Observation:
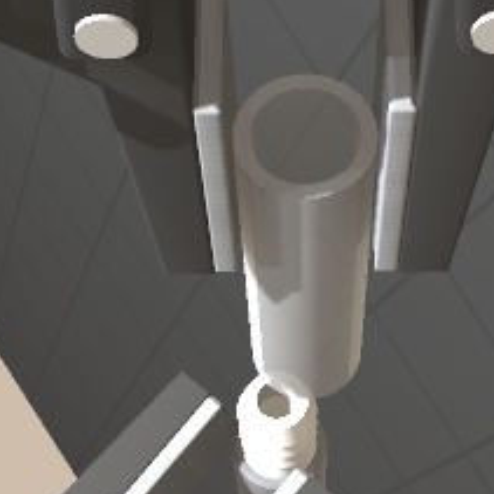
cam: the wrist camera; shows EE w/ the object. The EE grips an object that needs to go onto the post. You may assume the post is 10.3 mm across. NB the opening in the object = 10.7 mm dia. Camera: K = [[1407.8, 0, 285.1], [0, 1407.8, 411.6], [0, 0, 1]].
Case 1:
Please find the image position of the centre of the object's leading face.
(306, 350)

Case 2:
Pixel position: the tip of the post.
(276, 399)

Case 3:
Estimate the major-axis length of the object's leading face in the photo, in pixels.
108 px

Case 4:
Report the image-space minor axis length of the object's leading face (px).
98 px

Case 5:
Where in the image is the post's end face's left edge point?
(244, 400)

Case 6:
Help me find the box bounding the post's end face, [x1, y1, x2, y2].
[244, 370, 308, 429]

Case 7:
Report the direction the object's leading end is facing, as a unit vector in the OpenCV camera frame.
[0.02, 0.37, 0.93]

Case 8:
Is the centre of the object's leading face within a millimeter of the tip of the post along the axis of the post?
Yes

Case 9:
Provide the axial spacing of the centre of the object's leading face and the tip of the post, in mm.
0.7 mm

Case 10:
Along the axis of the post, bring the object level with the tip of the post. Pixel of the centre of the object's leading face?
(306, 352)

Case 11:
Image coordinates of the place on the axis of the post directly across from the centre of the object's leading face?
(276, 397)

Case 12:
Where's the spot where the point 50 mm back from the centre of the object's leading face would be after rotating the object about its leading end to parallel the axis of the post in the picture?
(305, 136)

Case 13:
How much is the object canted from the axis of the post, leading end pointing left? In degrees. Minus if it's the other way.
0

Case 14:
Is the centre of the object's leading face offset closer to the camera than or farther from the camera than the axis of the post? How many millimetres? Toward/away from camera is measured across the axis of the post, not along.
Farther, 6.5 mm

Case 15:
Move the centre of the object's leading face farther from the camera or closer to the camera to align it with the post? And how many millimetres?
Closer, 6.5 mm
